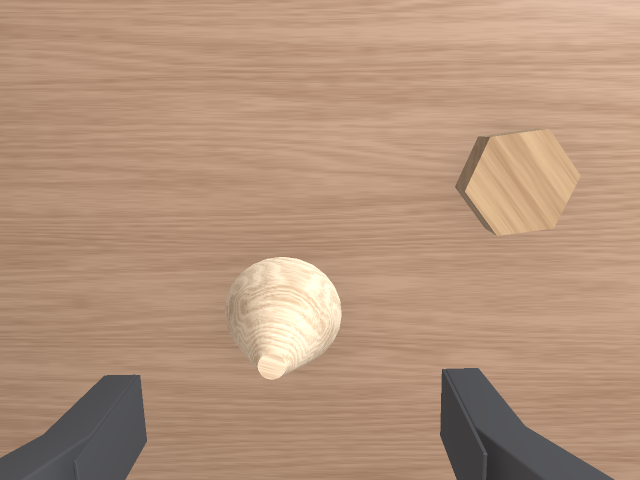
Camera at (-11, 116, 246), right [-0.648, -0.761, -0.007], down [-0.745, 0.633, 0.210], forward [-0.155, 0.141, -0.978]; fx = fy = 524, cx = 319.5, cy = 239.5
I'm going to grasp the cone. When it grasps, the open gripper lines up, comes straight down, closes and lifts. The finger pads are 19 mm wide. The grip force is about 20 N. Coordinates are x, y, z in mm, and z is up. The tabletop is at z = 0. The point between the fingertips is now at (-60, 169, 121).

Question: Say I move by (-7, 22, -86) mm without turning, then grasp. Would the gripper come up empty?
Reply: No.

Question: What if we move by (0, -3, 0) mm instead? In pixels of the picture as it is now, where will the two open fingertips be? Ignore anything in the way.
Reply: (152, 401) and (449, 396)

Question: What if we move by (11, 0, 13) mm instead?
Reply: (92, 406) and (424, 399)

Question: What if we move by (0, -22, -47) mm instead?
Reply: (234, 299) and (460, 294)
